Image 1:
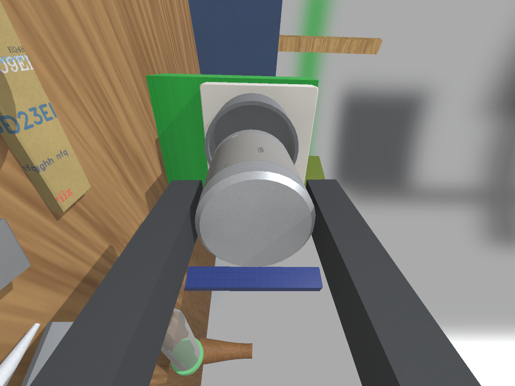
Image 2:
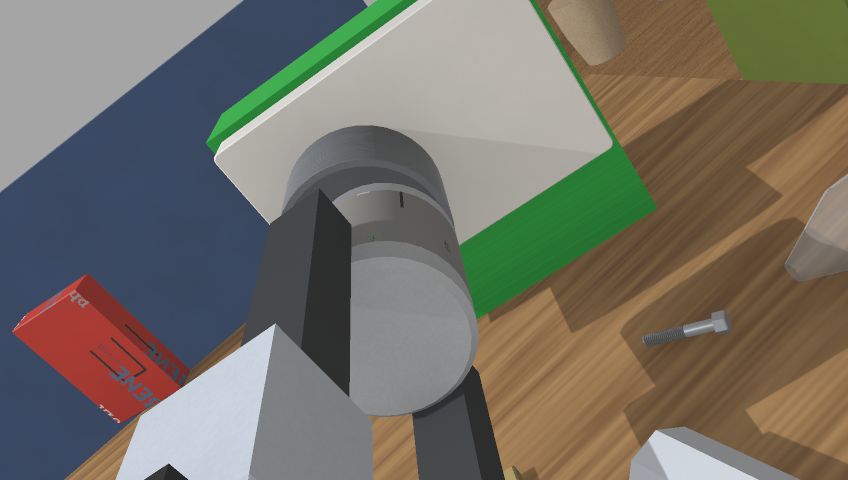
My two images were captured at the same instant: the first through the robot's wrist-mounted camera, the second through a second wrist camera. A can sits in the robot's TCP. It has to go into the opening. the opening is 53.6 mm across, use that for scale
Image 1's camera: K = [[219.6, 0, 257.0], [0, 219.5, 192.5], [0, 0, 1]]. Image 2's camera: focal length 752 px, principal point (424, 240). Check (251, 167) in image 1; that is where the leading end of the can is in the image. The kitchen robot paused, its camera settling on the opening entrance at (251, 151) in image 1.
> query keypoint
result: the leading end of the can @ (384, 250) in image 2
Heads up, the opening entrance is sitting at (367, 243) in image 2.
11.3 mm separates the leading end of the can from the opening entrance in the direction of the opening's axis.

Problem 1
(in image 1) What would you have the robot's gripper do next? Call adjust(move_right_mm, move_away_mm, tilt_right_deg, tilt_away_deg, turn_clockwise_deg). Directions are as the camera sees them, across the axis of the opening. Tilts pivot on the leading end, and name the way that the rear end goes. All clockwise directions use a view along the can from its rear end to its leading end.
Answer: adjust(0.2, -6.1, -3, 0, 0)
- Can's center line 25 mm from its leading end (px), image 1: (252, 188)
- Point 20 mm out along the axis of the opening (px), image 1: (251, 163)
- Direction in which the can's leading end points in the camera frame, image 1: [-0.06, -0.51, 0.86]
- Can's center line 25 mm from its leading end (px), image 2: (385, 287)
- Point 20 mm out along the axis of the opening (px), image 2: (368, 273)
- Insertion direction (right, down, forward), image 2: [-0.08, -0.44, 0.89]
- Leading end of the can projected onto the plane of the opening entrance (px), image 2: (383, 234)
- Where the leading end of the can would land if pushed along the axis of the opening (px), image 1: (251, 160)
